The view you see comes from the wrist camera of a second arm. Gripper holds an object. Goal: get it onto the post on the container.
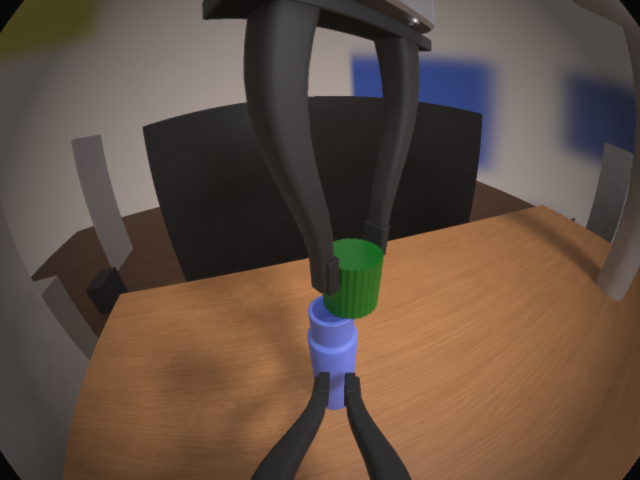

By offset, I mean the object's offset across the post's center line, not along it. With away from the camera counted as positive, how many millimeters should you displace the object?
-5.4 mm
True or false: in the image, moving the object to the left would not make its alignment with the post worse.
True
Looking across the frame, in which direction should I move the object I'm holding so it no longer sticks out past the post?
To the left.
